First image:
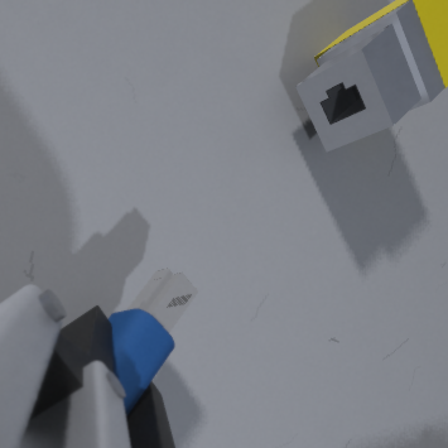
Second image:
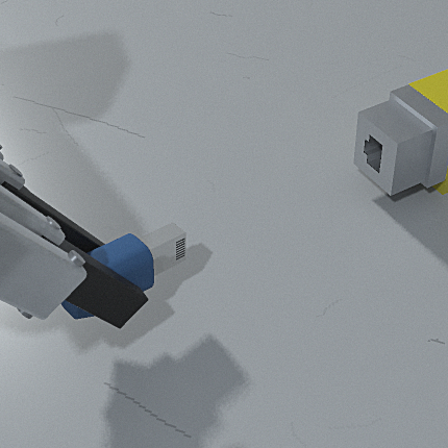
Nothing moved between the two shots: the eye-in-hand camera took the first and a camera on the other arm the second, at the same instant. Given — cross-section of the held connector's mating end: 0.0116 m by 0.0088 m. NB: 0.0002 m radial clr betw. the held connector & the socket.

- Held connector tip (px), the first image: (175, 285)
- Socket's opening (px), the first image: (342, 105)
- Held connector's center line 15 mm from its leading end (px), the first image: (143, 329)
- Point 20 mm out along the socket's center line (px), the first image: (304, 139)
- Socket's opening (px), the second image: (374, 154)
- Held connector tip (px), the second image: (179, 240)
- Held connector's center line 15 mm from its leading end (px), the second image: (141, 259)
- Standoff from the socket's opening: 83.1 mm
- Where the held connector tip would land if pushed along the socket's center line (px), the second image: (384, 156)
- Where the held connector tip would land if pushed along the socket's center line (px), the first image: (356, 118)
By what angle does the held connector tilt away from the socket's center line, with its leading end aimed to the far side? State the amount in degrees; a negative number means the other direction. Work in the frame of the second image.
9
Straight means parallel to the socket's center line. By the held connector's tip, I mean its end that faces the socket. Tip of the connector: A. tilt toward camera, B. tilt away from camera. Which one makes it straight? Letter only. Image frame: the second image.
A
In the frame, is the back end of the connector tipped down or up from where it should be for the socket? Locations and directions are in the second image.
down
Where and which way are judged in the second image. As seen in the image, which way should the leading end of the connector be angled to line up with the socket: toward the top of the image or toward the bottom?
bottom
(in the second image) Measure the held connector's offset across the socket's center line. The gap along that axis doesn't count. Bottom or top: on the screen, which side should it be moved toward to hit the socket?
top
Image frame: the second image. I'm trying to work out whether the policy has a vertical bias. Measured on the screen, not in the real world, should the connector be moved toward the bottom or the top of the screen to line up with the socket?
Top
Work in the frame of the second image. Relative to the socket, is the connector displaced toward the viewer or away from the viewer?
Toward the viewer
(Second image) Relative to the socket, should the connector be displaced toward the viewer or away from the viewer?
Away from the viewer
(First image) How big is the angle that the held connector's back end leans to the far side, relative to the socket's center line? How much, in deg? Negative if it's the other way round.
-1
